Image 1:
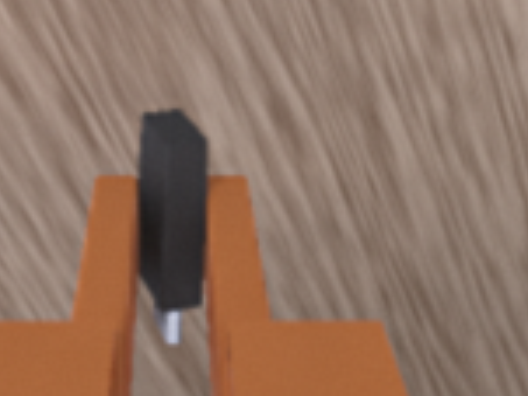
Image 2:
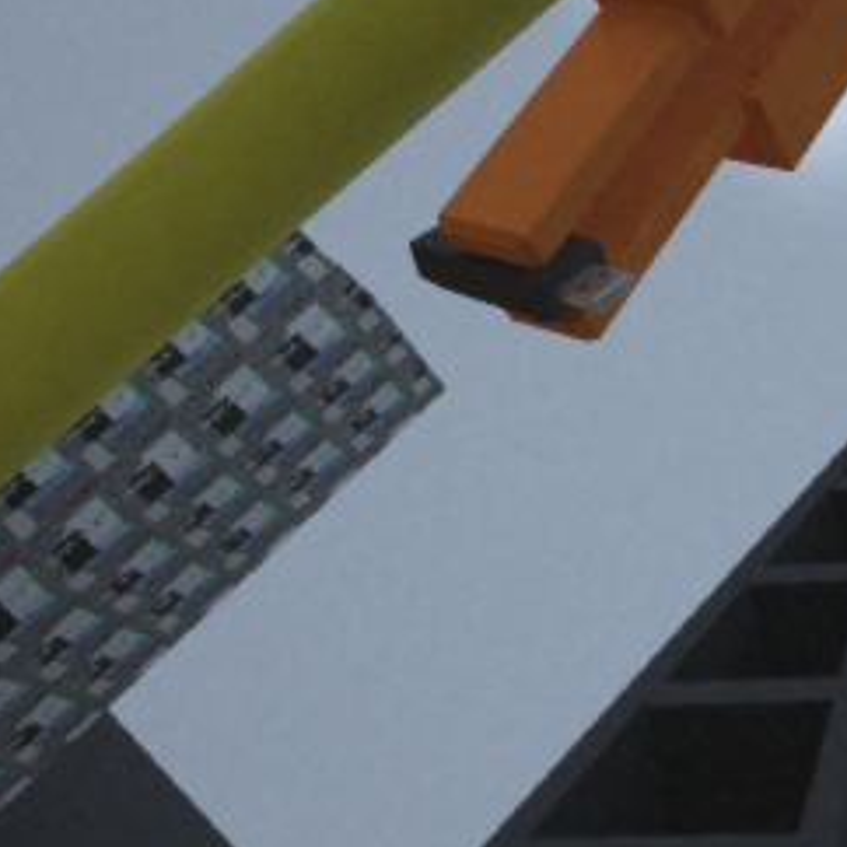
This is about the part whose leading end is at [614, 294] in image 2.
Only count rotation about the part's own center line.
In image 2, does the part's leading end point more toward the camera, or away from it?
toward
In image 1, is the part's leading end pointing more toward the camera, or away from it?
away
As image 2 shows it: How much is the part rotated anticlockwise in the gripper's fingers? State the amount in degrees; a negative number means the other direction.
-20.2
